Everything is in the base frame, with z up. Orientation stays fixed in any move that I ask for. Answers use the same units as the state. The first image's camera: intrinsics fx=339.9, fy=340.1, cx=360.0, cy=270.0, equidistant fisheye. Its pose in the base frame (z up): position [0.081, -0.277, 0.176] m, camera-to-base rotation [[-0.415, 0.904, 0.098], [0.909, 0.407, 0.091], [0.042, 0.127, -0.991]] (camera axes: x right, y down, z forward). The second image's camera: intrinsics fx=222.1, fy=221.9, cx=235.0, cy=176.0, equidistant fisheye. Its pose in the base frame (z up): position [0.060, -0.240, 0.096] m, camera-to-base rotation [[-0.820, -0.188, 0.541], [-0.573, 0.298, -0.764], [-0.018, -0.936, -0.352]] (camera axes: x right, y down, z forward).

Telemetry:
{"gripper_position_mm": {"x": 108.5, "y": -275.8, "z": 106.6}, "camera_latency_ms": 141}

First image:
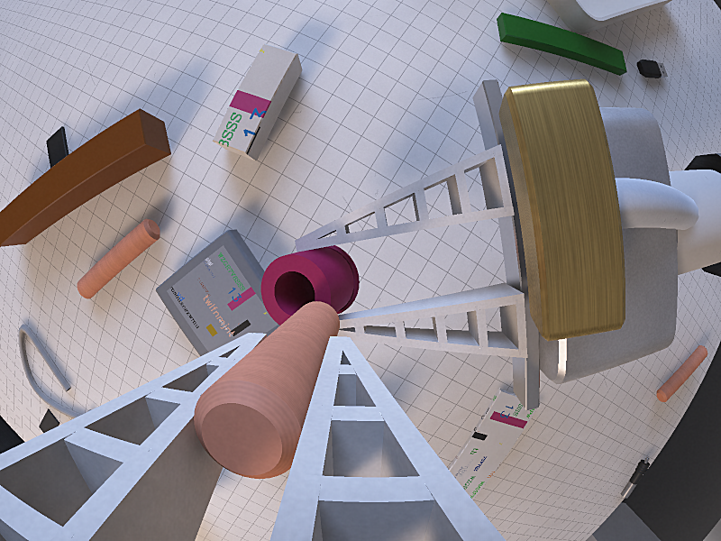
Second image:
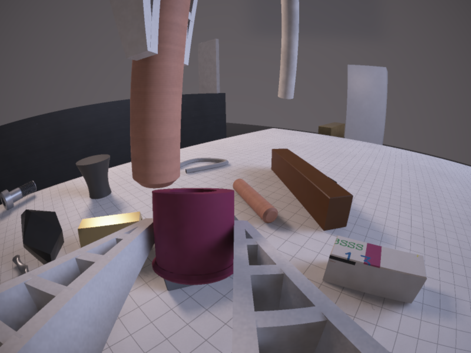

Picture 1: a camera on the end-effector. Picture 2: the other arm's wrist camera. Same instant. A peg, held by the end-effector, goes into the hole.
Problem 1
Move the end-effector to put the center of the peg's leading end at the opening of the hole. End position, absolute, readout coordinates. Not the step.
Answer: {"x": 104.8, "y": -286.5, "z": 100.9}
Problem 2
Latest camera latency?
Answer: 141 ms
